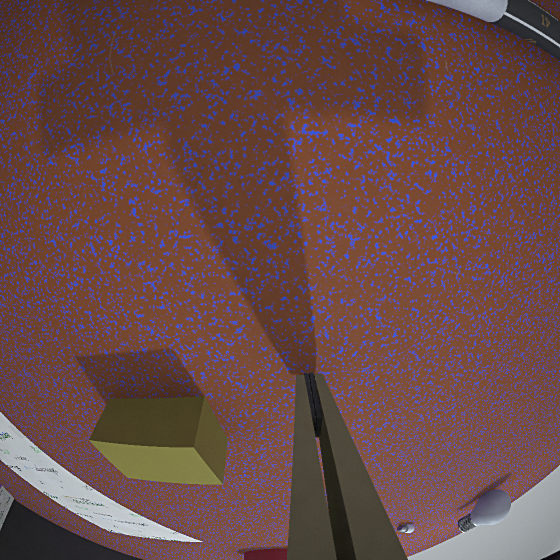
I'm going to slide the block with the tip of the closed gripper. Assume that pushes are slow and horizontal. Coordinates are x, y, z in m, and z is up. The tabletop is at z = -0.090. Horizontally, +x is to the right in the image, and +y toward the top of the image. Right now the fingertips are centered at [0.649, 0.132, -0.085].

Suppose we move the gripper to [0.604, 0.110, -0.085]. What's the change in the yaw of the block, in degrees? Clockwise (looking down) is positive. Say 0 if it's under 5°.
0
